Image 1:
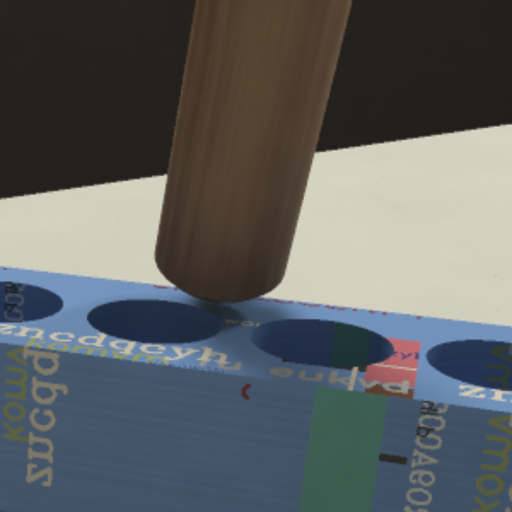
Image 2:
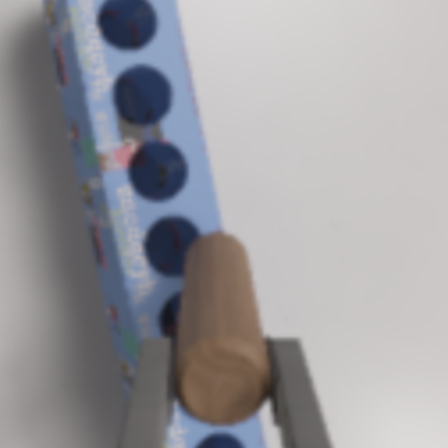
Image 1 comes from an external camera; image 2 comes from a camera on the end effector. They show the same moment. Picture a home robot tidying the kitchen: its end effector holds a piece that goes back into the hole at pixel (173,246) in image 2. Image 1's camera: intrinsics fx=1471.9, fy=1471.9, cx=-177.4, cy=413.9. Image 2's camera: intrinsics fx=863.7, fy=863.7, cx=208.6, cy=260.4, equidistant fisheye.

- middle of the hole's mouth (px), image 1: [153, 320]
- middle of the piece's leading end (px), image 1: [217, 270]
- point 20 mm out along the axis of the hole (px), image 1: [165, 189]
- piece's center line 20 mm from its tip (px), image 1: [240, 160]
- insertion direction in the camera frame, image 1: [0.01, 0.92, 0.40]
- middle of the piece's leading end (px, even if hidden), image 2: [217, 260]
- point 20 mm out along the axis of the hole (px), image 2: [191, 248]
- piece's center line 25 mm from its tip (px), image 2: [218, 281]
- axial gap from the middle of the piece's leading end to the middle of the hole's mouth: 5.2 mm
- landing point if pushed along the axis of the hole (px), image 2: [212, 259]
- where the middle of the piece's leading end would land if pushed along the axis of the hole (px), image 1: [214, 303]

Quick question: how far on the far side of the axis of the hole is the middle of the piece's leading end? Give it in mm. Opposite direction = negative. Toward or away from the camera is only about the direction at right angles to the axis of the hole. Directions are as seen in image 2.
13.3

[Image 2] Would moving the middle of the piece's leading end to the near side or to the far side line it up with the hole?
near side

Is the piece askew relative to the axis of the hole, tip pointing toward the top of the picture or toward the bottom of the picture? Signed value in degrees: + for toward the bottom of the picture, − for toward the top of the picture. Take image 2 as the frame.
-13

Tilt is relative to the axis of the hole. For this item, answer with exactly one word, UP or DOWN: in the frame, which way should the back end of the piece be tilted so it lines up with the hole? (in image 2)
UP

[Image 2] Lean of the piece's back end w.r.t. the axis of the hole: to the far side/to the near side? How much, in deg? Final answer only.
16° to the near side

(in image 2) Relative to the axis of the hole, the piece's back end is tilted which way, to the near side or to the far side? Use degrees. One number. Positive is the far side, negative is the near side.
-16

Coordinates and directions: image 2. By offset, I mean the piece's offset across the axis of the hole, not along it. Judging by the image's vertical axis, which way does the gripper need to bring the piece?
Up

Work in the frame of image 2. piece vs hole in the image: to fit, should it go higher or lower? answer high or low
high

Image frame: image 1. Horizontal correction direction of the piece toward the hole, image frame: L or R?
L

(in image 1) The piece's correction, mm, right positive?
-8.6 mm
